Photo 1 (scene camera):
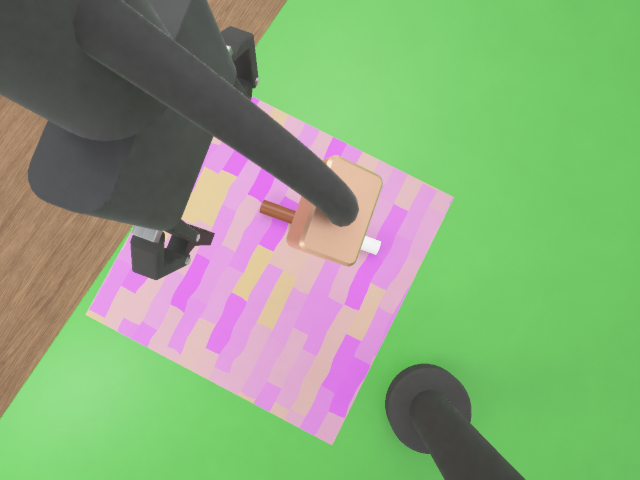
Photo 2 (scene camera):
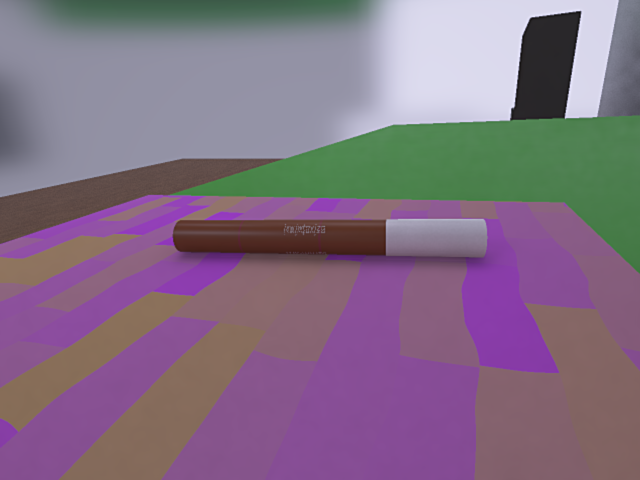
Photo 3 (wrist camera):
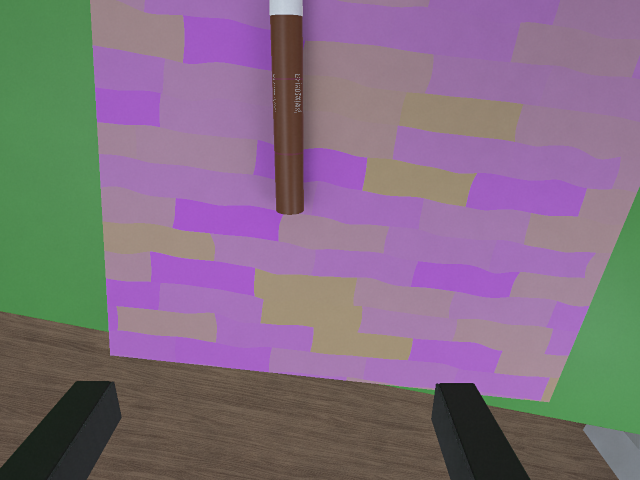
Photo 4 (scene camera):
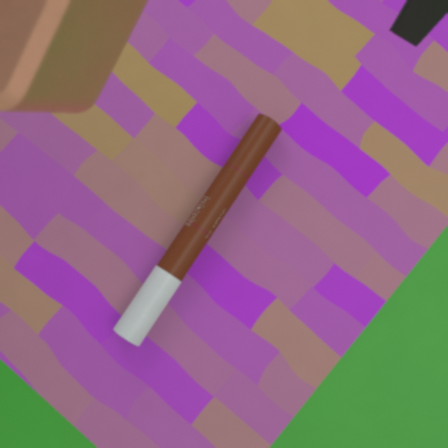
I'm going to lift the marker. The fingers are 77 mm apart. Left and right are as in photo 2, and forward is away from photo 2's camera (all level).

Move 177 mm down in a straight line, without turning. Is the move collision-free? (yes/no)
no
